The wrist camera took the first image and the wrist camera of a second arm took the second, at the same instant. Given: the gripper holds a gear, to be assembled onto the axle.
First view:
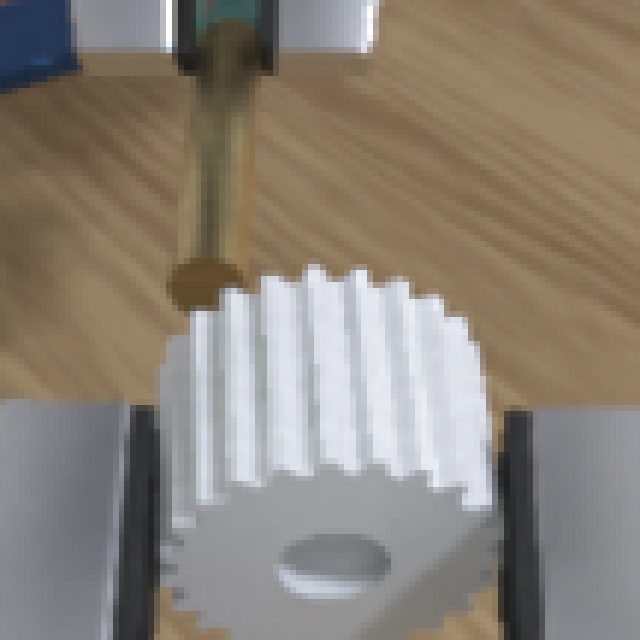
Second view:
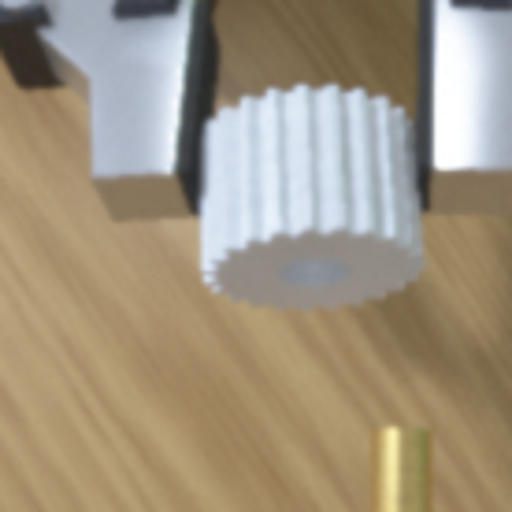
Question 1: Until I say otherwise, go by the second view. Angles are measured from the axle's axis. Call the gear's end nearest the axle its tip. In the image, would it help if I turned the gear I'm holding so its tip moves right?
No
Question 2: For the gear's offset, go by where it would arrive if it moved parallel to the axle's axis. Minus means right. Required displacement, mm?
-9.3 mm
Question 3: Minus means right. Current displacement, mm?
9.3 mm
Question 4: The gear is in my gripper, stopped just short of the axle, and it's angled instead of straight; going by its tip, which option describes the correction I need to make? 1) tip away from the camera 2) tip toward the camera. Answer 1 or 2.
1
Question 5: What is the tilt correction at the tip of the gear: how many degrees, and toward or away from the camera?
9° away from the camera
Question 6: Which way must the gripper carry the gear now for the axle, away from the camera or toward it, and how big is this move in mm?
Away from the camera, 4.1 mm.
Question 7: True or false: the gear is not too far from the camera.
True
